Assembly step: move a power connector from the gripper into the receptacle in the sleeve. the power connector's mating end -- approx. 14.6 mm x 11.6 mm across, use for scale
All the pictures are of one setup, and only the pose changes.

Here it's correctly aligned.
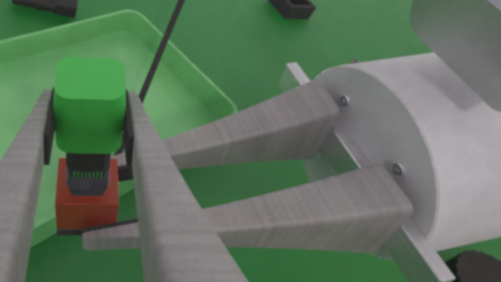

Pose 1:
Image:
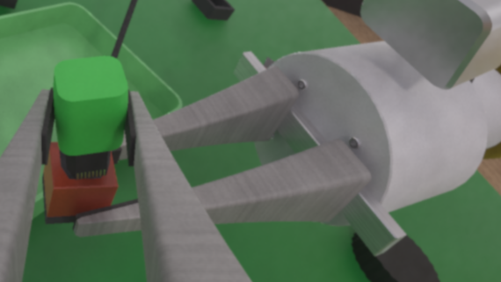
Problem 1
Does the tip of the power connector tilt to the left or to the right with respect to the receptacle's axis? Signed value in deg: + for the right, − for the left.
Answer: 9
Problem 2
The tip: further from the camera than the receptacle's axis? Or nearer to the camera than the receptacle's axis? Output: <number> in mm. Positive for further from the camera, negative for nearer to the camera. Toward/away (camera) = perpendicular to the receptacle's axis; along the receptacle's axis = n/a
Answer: -0.4
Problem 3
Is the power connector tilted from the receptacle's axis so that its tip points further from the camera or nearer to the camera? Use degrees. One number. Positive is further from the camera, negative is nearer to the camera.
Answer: 4
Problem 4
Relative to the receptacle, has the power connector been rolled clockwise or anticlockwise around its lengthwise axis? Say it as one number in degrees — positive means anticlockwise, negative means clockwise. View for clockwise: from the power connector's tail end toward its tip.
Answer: 2
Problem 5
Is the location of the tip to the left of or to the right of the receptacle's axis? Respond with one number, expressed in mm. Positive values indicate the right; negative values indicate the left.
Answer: 1.7
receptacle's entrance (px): (83, 163)
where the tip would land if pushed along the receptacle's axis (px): (87, 165)

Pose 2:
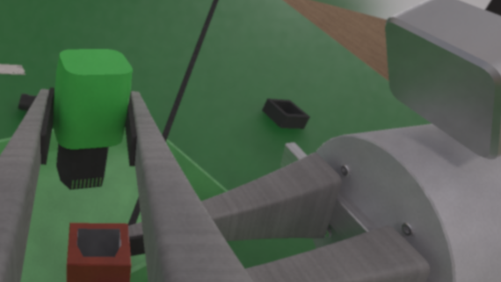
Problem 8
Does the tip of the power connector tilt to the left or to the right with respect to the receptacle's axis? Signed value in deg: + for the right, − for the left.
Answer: -4
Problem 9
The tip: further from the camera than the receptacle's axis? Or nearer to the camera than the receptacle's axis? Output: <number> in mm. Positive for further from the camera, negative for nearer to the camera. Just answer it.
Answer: -0.7
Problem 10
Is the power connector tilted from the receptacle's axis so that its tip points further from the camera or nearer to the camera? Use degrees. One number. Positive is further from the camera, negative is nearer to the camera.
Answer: 0
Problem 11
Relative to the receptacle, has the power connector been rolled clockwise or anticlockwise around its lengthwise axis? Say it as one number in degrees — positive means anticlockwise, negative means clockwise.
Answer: 15
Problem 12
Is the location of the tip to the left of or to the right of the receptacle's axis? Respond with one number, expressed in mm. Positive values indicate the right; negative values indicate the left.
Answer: -6.5
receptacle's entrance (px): (98, 242)
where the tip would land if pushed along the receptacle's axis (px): (80, 243)

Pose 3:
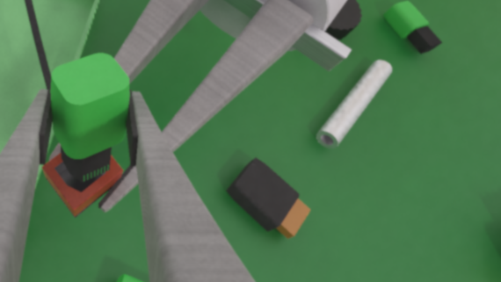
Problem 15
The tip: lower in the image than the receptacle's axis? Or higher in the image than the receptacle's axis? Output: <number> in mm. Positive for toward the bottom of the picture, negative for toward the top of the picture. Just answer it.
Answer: -0.6
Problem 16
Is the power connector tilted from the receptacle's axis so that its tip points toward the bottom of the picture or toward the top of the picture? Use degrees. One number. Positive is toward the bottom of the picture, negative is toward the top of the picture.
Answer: 21
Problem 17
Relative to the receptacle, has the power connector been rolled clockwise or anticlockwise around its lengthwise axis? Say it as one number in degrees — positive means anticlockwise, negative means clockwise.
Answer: -11
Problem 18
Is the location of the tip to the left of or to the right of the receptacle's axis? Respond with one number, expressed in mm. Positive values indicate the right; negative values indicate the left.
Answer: 1.8
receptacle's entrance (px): (82, 168)
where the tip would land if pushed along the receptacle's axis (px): (87, 166)

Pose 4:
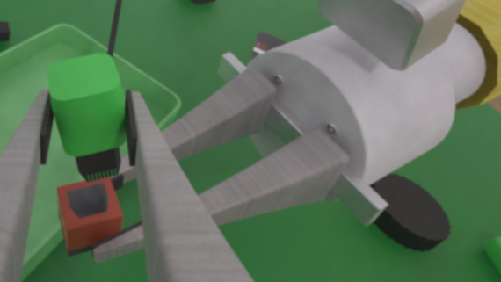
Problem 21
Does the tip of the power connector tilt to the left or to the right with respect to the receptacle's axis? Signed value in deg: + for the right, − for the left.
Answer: 8
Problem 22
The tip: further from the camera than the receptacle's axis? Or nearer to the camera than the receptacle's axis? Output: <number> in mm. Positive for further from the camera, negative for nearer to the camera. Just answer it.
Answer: -3.5
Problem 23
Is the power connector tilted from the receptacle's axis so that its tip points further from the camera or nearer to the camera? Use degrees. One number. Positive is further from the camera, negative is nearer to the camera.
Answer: -2
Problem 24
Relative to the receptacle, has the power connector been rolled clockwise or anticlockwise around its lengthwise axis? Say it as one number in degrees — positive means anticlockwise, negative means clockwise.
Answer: -4
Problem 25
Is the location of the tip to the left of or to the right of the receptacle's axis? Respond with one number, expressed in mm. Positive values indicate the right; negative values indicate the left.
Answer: 3.1
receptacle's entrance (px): (89, 200)
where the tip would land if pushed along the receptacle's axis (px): (96, 209)
